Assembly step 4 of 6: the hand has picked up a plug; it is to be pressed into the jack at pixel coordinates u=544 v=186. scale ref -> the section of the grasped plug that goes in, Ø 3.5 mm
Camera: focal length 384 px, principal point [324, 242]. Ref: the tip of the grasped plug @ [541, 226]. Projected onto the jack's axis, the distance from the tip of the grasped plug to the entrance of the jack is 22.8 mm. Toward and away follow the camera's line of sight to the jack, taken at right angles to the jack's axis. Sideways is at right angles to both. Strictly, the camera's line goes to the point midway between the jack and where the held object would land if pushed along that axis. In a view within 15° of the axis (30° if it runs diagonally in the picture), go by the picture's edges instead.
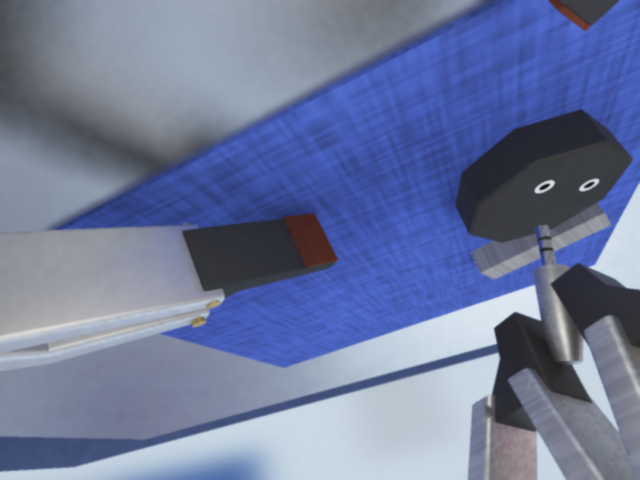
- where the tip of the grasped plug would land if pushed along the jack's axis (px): [507, 168]
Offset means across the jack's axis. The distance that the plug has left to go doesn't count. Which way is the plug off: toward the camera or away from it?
Toward the camera, 24.5 mm.
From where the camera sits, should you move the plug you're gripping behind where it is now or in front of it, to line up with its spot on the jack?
Behind
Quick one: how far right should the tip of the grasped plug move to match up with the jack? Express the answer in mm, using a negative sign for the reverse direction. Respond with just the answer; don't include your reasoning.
6.7
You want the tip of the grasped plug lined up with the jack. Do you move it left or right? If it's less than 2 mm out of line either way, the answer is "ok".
right
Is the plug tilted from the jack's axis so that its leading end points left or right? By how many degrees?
15 deg right
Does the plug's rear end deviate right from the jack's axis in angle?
no
